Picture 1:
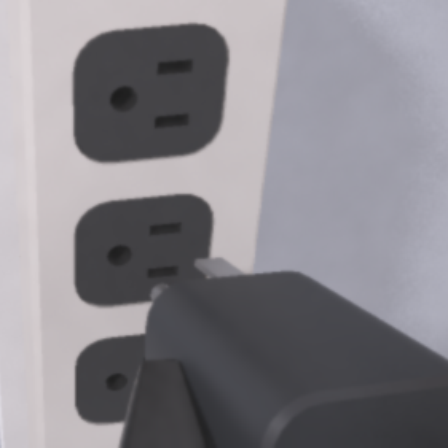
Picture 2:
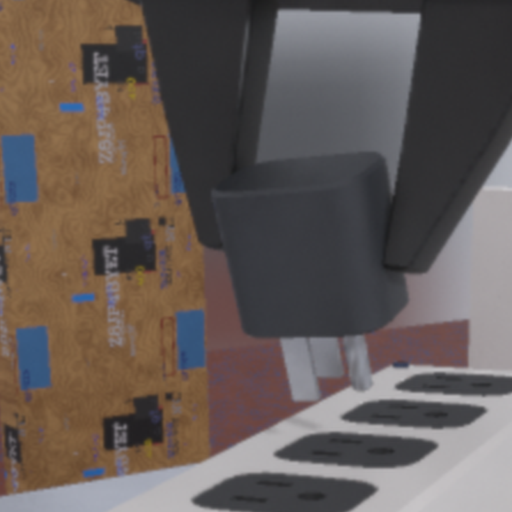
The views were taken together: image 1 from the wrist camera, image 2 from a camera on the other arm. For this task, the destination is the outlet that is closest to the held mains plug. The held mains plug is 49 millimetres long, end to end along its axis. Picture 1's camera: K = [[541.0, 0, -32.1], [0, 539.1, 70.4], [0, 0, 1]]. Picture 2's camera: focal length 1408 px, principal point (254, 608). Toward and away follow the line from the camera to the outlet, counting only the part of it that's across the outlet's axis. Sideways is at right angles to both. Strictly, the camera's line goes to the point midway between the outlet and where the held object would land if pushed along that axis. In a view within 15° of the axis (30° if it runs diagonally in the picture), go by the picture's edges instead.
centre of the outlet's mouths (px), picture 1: (143, 253)
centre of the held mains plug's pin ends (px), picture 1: (185, 290)
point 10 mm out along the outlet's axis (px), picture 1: (159, 281)
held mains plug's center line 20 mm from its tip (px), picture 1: (244, 343)
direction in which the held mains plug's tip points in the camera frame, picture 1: [-0.14, -0.08, 0.99]
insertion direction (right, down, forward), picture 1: [-0.07, -0.33, 0.94]
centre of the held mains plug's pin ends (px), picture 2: (339, 388)
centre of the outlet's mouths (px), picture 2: (356, 449)
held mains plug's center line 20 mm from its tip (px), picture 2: (323, 304)
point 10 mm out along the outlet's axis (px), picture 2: (356, 405)
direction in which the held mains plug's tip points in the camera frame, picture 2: [0.21, 0.84, 0.50]
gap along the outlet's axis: 13.8 mm
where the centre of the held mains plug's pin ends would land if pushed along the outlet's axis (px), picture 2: (339, 447)
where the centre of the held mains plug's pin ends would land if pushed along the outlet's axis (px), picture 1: (160, 250)
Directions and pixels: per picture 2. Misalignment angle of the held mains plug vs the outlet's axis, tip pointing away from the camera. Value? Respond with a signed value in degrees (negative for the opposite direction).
11
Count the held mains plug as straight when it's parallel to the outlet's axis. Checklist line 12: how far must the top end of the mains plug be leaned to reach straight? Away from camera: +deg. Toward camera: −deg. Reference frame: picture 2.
11°
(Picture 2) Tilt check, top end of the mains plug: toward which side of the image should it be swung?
Right
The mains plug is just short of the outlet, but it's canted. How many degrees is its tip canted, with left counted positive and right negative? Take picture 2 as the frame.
-10°
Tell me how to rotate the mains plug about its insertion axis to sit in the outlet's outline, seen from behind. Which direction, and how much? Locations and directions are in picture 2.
Counterclockwise, 4 degrees
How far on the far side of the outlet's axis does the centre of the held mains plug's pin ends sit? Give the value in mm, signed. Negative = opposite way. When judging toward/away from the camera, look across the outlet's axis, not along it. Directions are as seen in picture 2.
1.2
